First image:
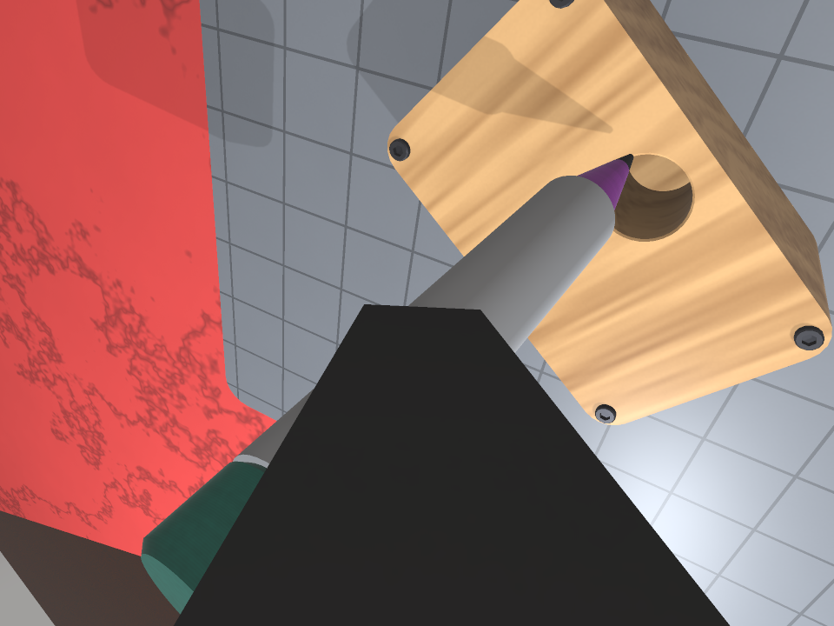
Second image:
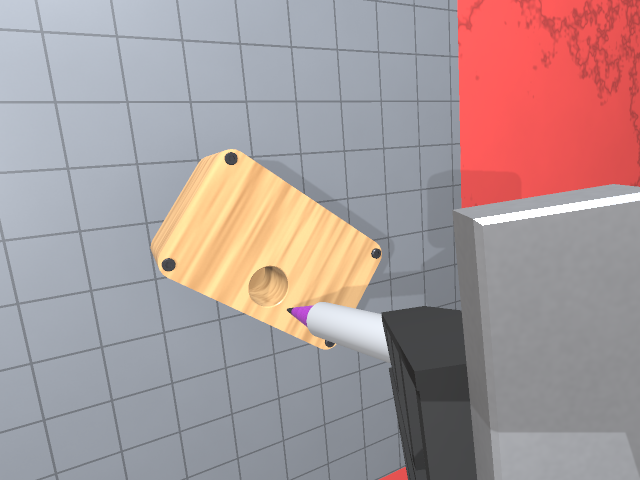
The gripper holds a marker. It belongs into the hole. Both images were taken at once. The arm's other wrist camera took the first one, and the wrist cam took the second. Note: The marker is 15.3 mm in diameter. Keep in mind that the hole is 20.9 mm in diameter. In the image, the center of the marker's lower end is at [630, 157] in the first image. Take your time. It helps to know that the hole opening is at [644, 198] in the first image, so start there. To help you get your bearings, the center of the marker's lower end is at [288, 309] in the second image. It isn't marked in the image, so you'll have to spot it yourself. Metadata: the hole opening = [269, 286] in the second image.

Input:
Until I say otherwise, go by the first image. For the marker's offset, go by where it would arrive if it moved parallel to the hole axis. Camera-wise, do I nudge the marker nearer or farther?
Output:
farther
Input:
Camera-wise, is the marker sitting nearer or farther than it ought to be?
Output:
nearer
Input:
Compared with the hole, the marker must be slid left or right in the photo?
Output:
Right
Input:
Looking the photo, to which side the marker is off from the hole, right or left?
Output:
Left
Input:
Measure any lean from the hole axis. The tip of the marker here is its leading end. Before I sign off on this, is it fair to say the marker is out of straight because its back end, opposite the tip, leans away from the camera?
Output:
Yes
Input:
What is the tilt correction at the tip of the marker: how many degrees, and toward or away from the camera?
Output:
8° away from the camera
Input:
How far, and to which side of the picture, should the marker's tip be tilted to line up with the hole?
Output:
6° to the left
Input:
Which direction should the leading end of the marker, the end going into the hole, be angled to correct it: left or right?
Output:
left
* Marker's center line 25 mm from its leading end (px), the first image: [586, 202]
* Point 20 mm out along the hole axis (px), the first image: [629, 229]
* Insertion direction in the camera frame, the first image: [0.45, -0.47, 0.76]
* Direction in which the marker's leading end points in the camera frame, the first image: [0.57, -0.51, 0.65]
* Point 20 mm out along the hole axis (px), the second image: [283, 296]
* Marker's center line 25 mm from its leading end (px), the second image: [314, 317]
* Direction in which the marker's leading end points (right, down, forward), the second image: [-0.54, 0.01, 0.84]
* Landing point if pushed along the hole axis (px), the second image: [281, 305]
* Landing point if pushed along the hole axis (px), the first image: [636, 147]
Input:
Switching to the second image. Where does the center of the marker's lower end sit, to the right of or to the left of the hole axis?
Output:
Right
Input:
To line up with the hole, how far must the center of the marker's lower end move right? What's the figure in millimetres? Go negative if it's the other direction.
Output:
-6.7
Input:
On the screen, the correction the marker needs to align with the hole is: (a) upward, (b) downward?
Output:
(a) upward
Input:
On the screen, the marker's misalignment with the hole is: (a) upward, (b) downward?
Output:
(b) downward
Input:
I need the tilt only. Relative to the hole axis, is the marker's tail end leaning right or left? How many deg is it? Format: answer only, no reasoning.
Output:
Right, 7°
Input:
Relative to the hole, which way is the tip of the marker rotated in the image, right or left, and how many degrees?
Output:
Left, 7 degrees
